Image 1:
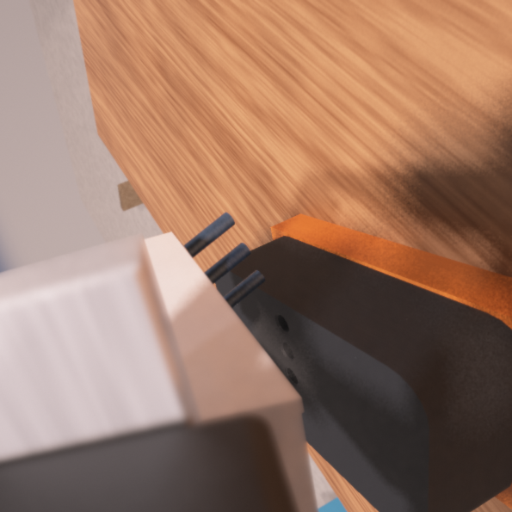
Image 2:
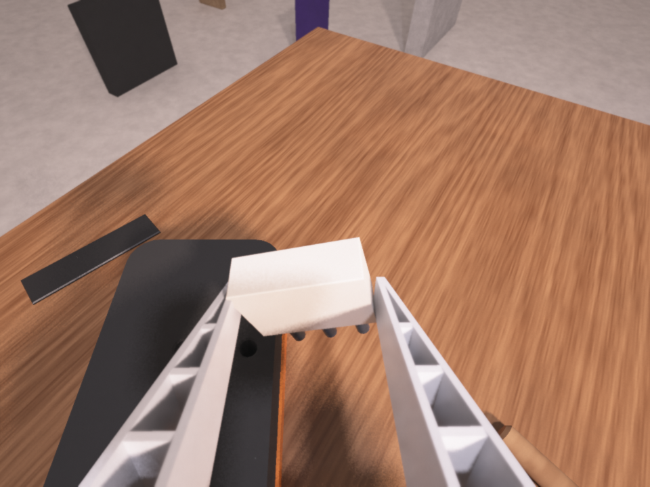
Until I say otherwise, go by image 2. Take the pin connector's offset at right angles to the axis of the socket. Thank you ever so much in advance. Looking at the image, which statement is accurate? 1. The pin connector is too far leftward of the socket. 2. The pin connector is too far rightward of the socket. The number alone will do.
2

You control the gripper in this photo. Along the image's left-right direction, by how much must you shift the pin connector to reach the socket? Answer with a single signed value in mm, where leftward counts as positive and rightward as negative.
+42 mm

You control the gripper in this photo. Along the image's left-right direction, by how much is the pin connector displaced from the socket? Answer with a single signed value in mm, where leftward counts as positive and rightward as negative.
-42 mm

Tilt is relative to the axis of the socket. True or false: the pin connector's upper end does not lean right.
true

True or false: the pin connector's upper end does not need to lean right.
false

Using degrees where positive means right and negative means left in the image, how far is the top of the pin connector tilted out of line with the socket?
-16°
